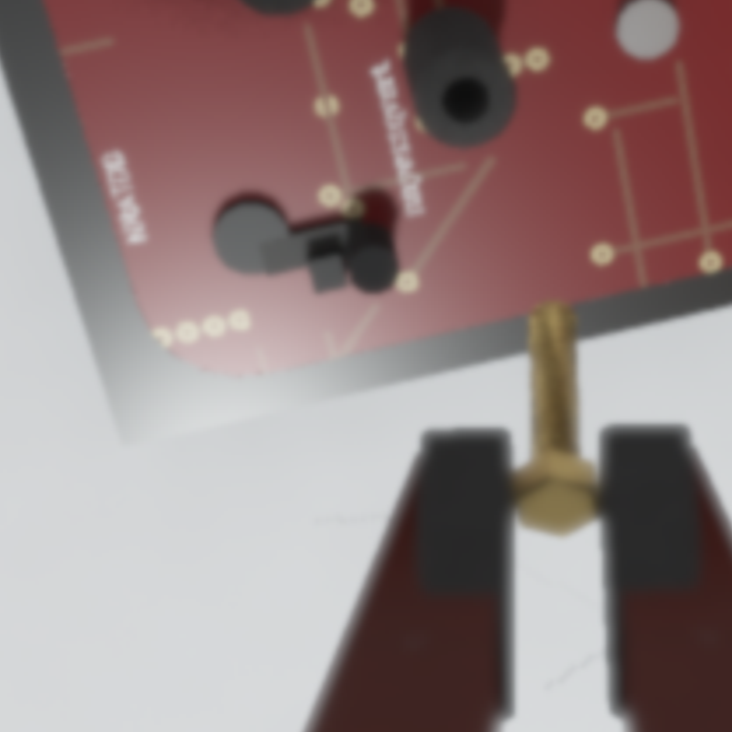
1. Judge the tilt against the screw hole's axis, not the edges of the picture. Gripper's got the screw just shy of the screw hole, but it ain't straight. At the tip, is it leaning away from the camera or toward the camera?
Toward
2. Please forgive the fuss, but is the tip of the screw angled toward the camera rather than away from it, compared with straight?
Yes
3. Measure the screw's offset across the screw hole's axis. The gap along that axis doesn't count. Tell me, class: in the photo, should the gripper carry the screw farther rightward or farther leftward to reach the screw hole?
It should carry it farther leftward.
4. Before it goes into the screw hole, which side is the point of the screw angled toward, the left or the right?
It's angled toward the right.
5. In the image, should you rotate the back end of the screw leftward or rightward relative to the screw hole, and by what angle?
Rightward, 12°
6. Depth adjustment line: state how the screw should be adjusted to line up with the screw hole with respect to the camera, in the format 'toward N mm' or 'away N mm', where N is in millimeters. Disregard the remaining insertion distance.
toward 10.0 mm
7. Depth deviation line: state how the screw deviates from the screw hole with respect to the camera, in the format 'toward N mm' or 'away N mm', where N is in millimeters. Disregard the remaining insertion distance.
away 10.0 mm
